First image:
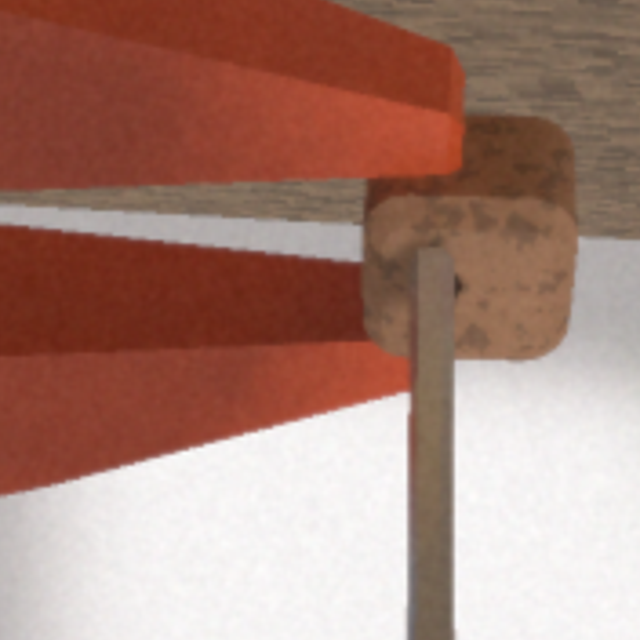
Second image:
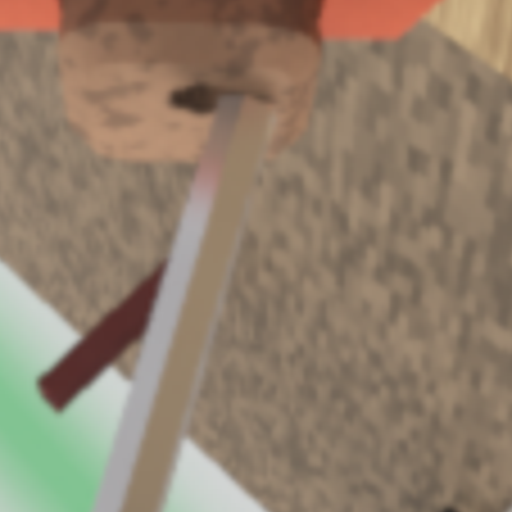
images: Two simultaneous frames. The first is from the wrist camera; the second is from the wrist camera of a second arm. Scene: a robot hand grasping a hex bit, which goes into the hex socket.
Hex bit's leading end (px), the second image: (249, 104)
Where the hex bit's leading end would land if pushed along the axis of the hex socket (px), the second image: (249, 97)
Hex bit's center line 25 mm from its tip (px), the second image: (145, 452)

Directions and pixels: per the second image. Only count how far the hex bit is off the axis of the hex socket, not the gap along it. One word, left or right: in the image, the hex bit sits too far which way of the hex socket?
right
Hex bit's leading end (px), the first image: (432, 259)
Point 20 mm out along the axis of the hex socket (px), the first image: (431, 420)
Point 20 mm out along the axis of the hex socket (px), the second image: (196, 377)
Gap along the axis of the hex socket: 0.6 mm
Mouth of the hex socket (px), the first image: (437, 285)

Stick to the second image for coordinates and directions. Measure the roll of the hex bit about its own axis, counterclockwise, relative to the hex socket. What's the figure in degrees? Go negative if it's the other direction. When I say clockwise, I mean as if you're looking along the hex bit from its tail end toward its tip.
8
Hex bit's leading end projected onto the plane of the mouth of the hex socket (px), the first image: (432, 256)

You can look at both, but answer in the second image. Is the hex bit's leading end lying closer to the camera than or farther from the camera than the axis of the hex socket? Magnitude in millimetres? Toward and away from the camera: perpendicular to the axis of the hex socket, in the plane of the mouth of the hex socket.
Closer, 0.4 mm
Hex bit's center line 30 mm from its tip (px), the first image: (431, 529)

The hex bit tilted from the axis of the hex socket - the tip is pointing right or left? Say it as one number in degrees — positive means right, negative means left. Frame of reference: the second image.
15

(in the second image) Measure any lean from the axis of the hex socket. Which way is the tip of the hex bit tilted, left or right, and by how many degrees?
Right, 15 degrees
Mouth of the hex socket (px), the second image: (203, 99)
